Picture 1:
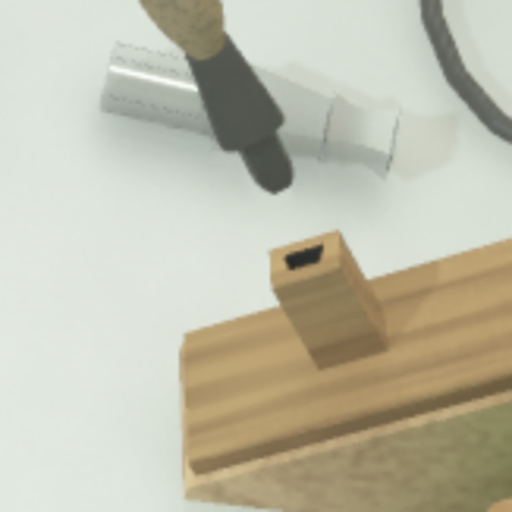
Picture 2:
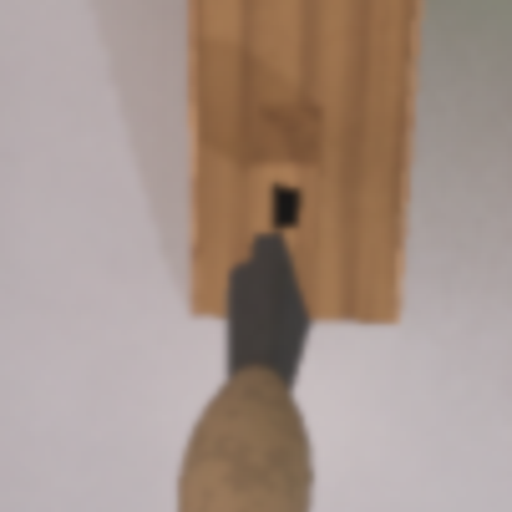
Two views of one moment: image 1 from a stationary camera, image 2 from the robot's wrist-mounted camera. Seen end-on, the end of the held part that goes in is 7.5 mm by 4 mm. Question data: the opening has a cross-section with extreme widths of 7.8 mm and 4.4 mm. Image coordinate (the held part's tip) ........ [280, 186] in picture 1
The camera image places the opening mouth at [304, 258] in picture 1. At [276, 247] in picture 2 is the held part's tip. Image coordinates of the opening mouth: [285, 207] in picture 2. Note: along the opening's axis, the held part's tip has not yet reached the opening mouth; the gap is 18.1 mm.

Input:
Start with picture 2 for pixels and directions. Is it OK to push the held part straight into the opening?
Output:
Not yet. Twist the held part 18° clockwise, as seen from its rear end. Shift the held part 1 mm right and 3 mm to the far side. Then push it straight in.
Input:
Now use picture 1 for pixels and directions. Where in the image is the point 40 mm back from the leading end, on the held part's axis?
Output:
[199, 30]
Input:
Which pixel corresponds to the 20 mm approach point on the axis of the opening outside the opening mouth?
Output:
[263, 187]
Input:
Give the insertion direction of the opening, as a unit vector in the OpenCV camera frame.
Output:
[0.49, 0.62, 0.62]
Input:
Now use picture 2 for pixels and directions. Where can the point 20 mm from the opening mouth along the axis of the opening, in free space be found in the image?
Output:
[281, 271]
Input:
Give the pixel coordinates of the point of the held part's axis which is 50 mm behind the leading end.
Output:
[248, 465]
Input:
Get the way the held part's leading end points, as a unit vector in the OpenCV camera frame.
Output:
[0.10, -0.41, 0.90]
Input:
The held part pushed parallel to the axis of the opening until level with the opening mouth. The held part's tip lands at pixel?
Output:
[280, 191]
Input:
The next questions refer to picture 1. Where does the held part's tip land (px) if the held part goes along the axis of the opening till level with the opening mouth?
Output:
[317, 250]
